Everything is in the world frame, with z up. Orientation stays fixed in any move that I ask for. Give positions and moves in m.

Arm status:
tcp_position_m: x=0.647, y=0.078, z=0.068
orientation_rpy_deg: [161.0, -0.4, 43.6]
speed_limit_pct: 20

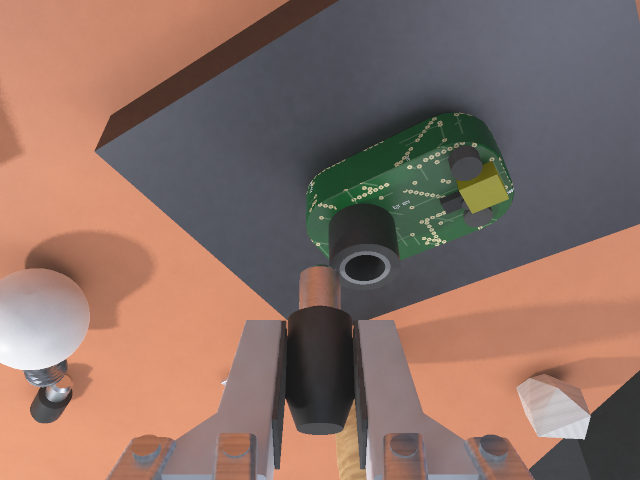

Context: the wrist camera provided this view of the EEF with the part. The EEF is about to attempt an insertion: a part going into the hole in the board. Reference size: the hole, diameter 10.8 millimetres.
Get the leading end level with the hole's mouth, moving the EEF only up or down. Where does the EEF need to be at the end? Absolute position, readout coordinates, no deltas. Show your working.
Now at x=0.647, y=0.078, z=0.068
Move by x=0.000, y=0.000, z=-0.003
x: 0.647 + 0.000 = 0.647
y: 0.078 + 0.000 = 0.078
z: 0.068 - 0.003 = 0.065
Answer: x=0.647, y=0.078, z=0.065
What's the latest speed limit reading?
20%
